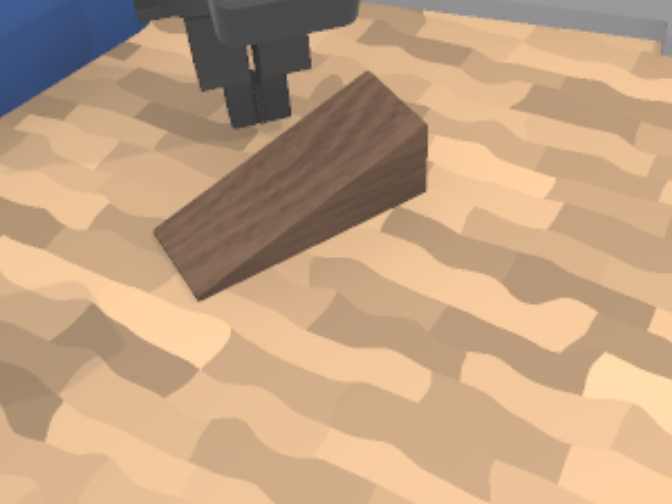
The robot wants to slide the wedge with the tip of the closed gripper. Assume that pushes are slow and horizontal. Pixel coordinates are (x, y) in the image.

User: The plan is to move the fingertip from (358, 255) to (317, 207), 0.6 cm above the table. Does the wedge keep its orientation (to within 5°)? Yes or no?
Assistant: No
